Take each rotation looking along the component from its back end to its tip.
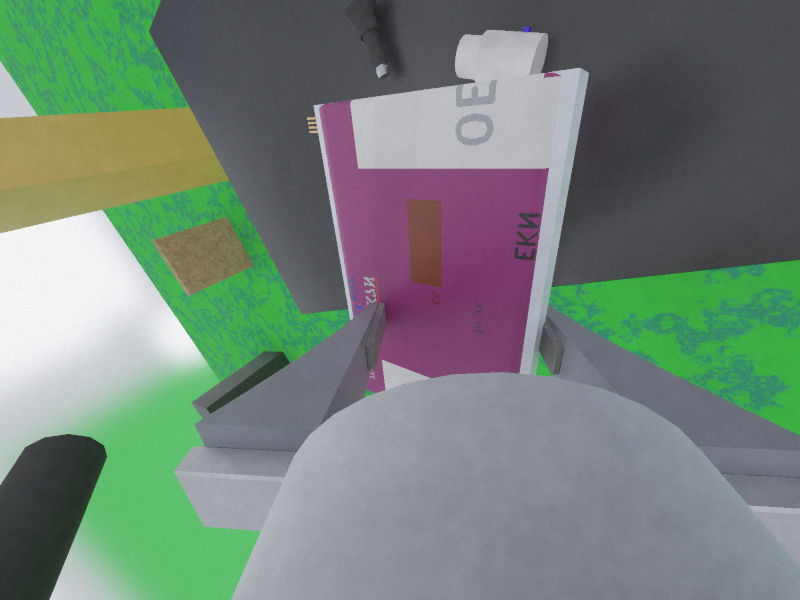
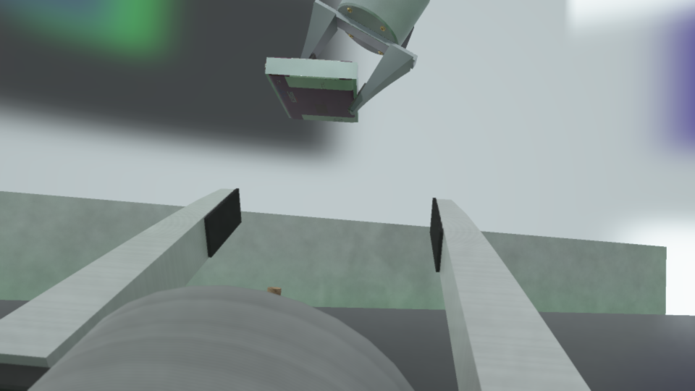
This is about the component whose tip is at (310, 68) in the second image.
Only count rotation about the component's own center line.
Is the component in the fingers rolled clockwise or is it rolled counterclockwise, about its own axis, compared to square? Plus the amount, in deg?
27.9° clockwise
